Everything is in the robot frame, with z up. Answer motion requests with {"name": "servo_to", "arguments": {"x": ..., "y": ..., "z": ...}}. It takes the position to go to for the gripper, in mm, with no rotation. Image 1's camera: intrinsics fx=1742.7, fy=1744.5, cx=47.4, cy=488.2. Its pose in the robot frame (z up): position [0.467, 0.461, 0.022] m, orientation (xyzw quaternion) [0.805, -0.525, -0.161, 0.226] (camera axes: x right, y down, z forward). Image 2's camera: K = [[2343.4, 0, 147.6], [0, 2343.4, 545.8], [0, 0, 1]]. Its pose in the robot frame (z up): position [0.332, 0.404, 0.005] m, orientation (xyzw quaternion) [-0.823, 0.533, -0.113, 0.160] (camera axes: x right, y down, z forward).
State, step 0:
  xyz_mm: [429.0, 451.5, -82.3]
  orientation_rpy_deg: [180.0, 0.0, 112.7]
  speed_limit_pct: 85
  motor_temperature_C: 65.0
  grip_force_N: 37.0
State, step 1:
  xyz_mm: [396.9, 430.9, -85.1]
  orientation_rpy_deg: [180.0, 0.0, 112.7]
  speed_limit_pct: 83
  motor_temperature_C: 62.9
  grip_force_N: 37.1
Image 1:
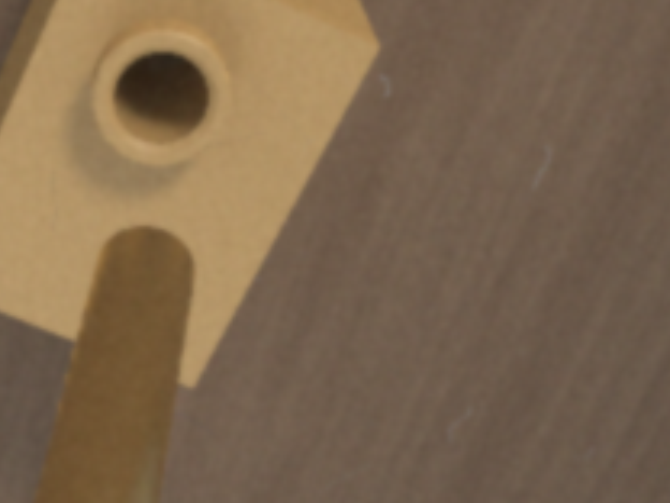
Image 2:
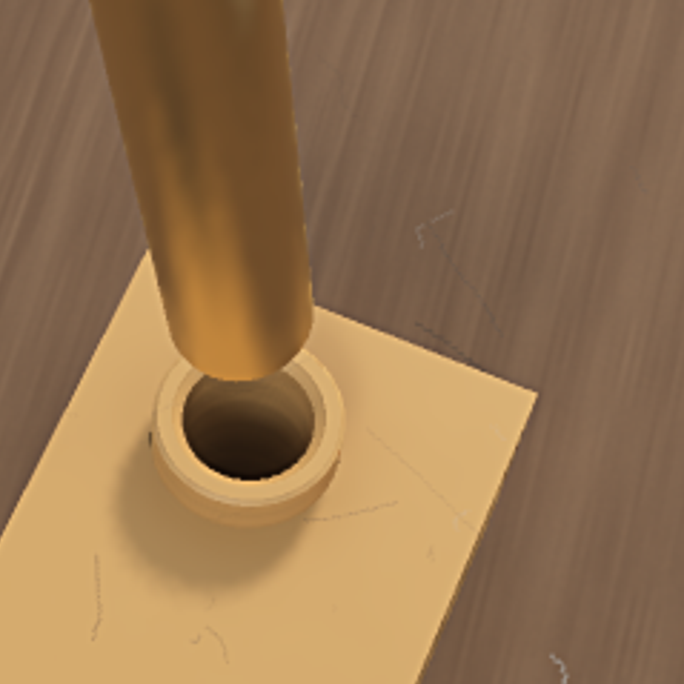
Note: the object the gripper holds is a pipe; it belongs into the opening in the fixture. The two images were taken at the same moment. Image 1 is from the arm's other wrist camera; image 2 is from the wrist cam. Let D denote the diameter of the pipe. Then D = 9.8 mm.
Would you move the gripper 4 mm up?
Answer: {"name": "servo_to", "arguments": {"x": 396.9, "y": 430.9, "z": -81.1}}
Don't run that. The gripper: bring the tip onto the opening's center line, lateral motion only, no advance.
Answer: {"name": "servo_to", "arguments": {"x": 403.9, "y": 431.5, "z": -85.1}}
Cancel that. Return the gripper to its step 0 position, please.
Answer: {"name": "servo_to", "arguments": {"x": 429.0, "y": 451.5, "z": -82.3}}
